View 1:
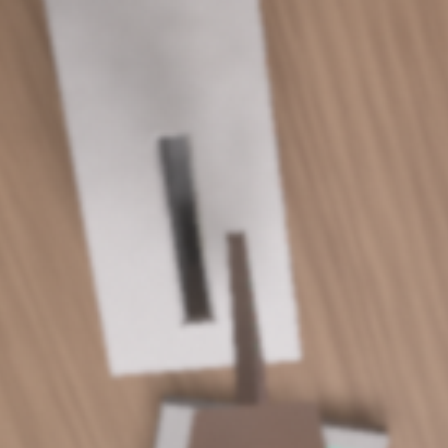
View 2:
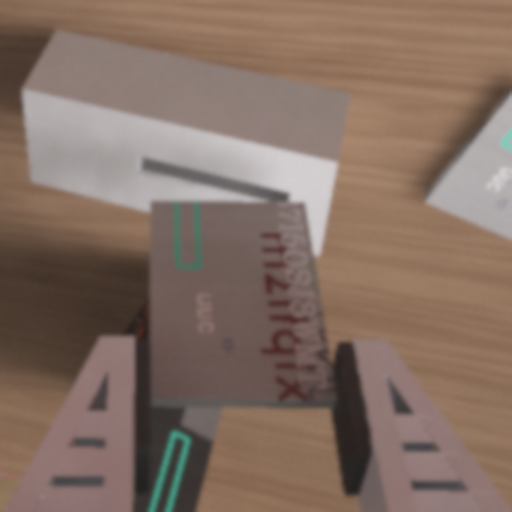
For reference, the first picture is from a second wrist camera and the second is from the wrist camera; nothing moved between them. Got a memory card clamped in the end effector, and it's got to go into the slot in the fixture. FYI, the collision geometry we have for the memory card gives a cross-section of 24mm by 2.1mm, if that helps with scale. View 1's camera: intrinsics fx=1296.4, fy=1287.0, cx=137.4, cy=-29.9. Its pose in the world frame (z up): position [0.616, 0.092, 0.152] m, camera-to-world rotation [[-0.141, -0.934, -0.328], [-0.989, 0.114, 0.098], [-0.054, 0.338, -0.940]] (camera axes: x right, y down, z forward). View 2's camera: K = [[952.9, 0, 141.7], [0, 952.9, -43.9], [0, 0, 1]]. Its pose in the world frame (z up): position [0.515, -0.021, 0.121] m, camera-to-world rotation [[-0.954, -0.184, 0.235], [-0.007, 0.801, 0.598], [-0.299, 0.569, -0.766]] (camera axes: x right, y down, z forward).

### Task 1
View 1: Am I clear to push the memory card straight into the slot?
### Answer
No. Swing the memory card's back end 2.2° left and 16.8° to the near side, pivoting on its leading end. Shift the memory card 7 mm left and 4 mm to the near side. Then slide it straight in.
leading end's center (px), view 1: (246, 301)
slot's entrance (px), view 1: (185, 231)
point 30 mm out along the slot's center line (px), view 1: (178, 391)
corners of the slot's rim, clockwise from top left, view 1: (156, 139), (185, 136), (212, 318), (184, 321)
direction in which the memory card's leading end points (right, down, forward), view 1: [0.01, -0.60, 0.80]
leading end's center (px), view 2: (227, 204)
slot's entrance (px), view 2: (211, 182)
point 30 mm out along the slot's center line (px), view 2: (160, 339)
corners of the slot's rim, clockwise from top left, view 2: (139, 158), (286, 194), (284, 207), (139, 171)
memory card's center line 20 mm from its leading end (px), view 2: (236, 320)
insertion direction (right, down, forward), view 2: [0.30, -0.57, 0.77]
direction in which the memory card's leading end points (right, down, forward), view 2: [0.01, -0.60, 0.80]
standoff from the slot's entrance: 9 mm
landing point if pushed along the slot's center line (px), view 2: (240, 162)
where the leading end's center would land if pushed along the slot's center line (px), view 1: (244, 258)

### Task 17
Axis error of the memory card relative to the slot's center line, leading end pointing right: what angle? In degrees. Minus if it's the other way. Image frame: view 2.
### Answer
-16.8

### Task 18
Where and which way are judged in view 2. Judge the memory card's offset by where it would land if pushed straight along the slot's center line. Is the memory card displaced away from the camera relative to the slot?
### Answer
No
